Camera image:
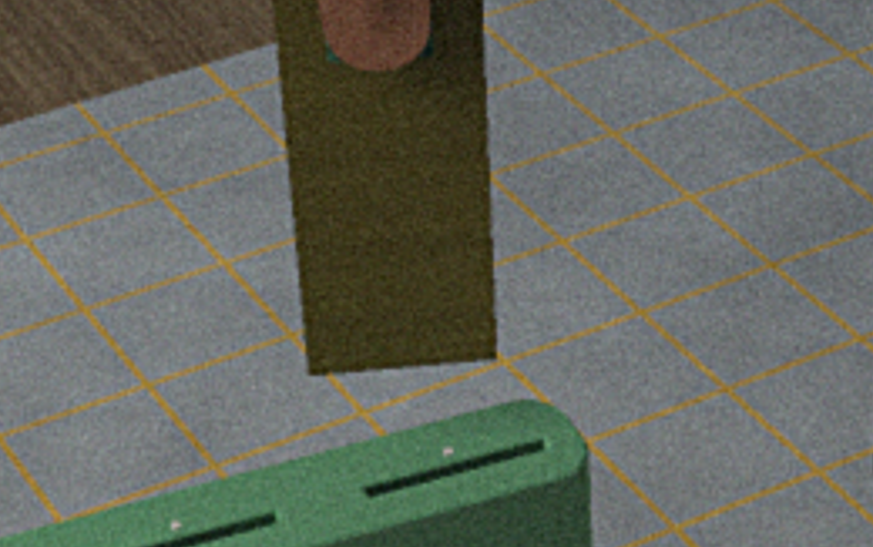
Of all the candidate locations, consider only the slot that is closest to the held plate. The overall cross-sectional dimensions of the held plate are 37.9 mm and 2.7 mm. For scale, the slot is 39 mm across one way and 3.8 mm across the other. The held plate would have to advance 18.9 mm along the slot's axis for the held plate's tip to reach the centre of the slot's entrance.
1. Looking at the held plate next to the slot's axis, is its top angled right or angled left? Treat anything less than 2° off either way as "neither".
neither
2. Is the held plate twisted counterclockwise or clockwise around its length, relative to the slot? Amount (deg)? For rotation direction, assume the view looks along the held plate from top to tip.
15° clockwise
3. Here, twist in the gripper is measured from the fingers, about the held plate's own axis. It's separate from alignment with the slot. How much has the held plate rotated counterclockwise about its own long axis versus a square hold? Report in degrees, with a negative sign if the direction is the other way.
4
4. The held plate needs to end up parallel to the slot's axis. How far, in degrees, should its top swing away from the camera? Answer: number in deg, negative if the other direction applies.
-1
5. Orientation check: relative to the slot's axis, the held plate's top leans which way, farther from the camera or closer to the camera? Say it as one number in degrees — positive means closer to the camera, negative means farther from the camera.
-1
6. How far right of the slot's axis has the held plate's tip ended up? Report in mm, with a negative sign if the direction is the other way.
-9
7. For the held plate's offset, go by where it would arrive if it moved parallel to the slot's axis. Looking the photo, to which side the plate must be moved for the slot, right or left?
Right
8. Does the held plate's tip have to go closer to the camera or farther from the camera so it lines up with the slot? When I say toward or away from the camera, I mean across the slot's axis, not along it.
Closer
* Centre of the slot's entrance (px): [457, 466]
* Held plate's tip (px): [402, 365]
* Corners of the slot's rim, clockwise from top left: [363, 486], [543, 437], [550, 447], [369, 496]
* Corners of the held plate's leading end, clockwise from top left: [307, 369], [496, 353], [497, 360], [308, 377]
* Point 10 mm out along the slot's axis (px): [454, 426]
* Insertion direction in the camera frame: [0.03, 0.73, 0.68]
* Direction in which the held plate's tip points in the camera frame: [0.02, 0.75, 0.66]
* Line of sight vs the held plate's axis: 57°
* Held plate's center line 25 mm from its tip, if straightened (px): [393, 258]
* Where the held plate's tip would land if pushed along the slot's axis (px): [409, 441]
